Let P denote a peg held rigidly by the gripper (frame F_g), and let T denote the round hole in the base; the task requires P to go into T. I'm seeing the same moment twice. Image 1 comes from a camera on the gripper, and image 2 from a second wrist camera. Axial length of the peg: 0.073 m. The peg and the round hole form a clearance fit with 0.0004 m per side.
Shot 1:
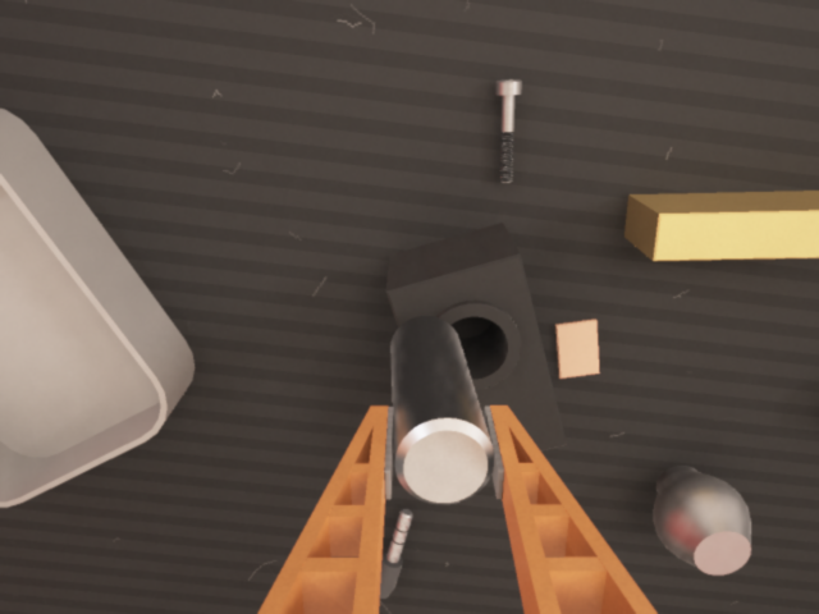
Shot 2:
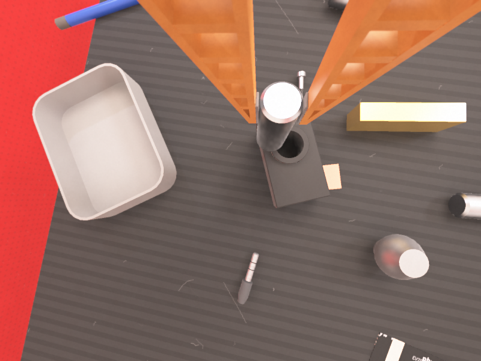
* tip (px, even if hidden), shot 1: (424, 346)
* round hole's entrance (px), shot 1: (473, 348)
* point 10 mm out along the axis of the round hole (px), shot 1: (476, 361)
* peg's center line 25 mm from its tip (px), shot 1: (430, 377)
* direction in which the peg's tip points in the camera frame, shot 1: [-0.04, -0.33, 0.94]
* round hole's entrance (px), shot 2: (289, 144)
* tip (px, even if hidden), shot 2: (270, 138)
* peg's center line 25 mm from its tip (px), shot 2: (273, 129)
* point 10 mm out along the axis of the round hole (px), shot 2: (291, 141)
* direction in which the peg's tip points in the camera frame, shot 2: [0.04, 0.10, 0.99]
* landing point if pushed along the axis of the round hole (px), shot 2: (269, 139)
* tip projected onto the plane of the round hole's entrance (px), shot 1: (424, 339)
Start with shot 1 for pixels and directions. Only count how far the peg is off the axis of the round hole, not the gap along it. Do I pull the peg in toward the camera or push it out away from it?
Push it out away from the camera, 5.8 mm.
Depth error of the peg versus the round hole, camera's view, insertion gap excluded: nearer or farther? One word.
nearer
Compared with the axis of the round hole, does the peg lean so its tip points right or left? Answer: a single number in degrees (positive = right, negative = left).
-2.9
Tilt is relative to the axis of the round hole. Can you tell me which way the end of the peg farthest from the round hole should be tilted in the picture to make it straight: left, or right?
Left
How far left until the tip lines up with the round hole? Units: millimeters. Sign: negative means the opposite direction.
-16.6
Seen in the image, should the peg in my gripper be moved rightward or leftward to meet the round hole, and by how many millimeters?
Rightward, 16.6 mm
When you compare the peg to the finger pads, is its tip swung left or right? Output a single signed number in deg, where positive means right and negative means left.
-2.7
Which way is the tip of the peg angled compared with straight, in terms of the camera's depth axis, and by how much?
Away from the camera, 1.8°
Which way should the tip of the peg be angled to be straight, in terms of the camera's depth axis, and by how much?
Toward the camera, 1.8°
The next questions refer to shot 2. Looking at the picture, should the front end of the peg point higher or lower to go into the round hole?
higher
